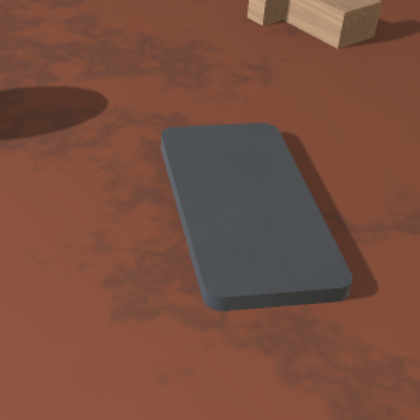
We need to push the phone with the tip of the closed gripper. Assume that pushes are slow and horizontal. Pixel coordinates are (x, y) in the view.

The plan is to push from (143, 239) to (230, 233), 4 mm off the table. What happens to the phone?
It slides, and turns counterclockwise by about 20° (seen from above).

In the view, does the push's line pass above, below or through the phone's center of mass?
Below it
